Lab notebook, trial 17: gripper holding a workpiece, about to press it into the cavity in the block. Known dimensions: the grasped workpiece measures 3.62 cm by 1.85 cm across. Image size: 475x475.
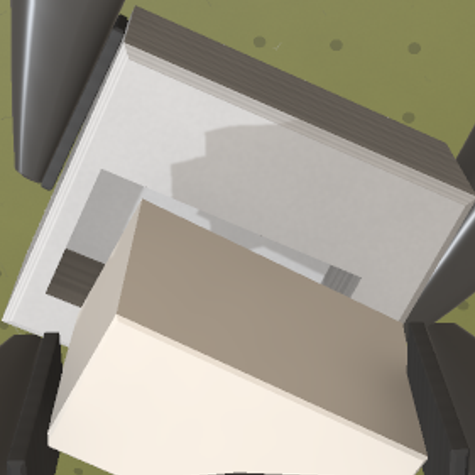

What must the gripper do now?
Tilt the workpiece's tail end 2.5 degrees right and 4.6 degrees toward the camera, pivoting on its leading end. Roll it 3.1 degrees counterclockwise, as seen from its tail end. Move the workpiece 4.7 mm left. Then guide it straight in.
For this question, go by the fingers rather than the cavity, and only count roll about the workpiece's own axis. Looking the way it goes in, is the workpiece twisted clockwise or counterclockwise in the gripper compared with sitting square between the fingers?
It's twisted clockwise in the gripper.
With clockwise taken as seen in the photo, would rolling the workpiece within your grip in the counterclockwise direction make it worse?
No
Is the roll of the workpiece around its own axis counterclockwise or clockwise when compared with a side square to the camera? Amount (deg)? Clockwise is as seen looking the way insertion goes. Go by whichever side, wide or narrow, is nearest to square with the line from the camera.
Clockwise, 26.0 degrees
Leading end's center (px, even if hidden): [239, 316]
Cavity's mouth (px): [202, 285]
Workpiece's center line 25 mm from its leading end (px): [234, 447]
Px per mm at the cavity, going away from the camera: 6.7
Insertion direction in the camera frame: [0.01, -0.35, 0.94]
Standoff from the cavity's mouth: 8.6 mm
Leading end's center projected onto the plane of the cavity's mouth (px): [238, 284]
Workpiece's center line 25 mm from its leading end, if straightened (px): [244, 432]
